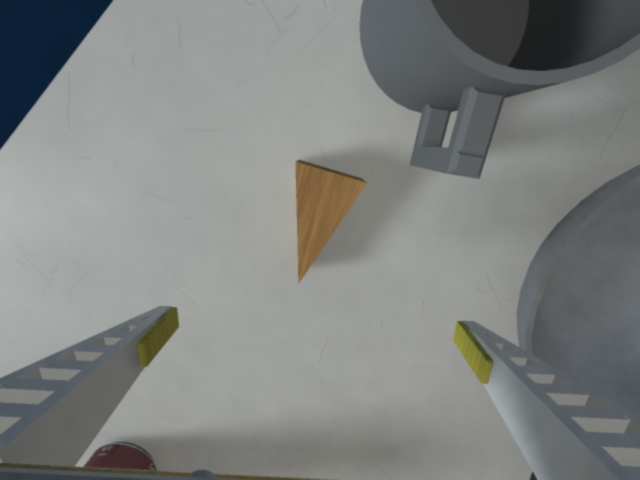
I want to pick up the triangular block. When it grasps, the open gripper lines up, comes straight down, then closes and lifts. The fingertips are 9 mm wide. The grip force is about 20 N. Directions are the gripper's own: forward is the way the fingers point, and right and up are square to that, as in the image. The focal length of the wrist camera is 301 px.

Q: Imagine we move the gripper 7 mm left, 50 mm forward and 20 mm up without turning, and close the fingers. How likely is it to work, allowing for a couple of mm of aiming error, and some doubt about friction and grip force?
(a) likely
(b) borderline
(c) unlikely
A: c

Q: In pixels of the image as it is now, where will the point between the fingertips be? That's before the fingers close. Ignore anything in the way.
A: (306, 236)

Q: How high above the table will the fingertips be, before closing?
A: 27 mm
